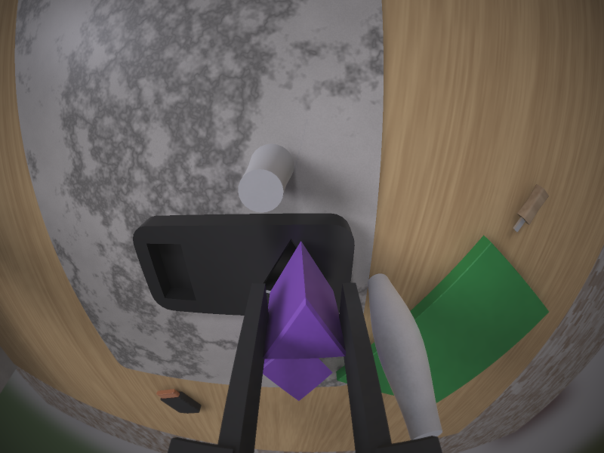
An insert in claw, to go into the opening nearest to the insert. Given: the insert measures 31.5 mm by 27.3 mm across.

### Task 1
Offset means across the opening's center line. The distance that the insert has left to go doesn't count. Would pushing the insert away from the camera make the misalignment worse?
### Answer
No

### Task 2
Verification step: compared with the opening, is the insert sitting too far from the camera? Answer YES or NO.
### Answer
NO

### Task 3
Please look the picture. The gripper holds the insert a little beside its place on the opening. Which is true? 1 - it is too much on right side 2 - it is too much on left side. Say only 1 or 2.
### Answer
1

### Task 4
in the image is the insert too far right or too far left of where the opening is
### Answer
too far right

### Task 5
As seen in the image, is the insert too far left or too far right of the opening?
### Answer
Too far right

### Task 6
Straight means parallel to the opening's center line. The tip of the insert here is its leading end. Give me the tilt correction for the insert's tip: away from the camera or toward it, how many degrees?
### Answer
Toward the camera, 8°

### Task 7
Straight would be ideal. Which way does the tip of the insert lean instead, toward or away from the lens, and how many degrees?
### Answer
Away from the lens, 8°

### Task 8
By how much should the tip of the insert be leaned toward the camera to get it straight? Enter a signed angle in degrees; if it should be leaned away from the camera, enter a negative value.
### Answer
8°

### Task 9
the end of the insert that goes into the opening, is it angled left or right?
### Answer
left

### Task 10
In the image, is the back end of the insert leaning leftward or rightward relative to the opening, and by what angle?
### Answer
Rightward, 2°

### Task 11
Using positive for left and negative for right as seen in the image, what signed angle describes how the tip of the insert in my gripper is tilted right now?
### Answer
2°
